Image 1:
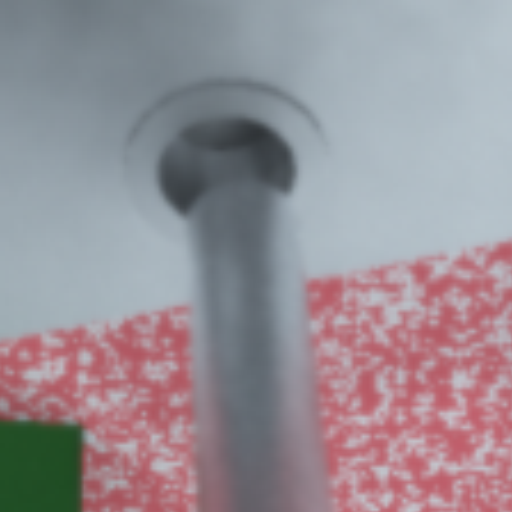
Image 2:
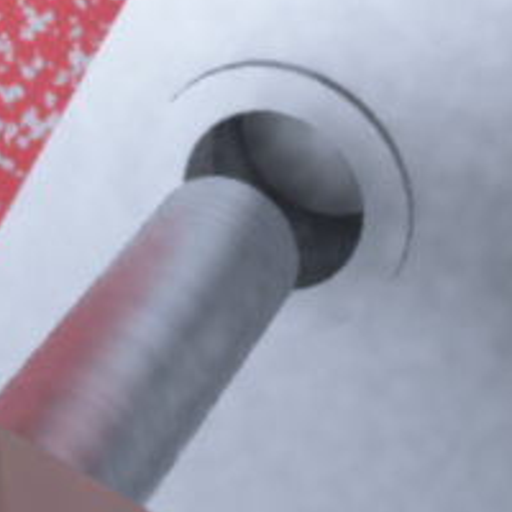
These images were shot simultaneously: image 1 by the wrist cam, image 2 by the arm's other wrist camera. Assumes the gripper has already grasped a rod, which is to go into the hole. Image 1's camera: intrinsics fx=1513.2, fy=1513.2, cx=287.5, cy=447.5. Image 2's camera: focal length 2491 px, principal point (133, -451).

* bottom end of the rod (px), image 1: (242, 226)
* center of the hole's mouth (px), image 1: (227, 174)
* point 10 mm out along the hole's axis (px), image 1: (232, 245)
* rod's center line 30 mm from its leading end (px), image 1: (263, 484)
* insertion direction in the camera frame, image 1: [-0.07, -0.73, 0.68]
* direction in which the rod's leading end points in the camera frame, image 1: [-0.07, -0.73, 0.68]
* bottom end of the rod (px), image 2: (224, 250)
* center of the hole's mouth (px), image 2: (272, 200)
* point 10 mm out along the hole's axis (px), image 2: (223, 265)
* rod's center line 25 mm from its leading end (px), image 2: (75, 444)
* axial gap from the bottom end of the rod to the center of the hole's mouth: 7.0 mm
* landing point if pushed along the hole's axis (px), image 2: (258, 206)
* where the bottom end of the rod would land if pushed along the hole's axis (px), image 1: (238, 177)
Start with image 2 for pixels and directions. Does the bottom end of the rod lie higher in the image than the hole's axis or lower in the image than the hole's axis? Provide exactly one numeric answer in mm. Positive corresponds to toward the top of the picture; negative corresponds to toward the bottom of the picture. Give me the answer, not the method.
-0.5
